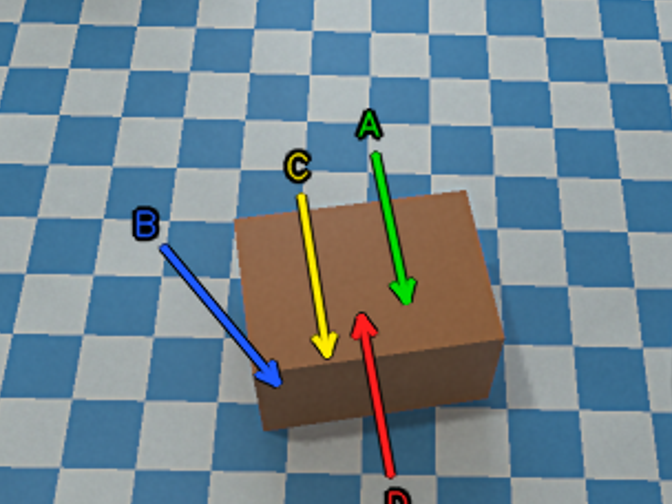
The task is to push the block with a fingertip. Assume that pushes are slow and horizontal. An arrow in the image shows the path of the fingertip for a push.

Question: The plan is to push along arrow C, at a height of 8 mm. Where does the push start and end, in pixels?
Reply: From [301, 196] to [327, 354]

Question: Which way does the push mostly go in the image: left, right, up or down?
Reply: down

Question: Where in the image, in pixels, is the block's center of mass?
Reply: [364, 311]

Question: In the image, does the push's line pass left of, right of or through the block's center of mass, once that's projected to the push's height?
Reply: Left of it

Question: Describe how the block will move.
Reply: It slides, and turns counterclockwise by about 45° (seen from above).
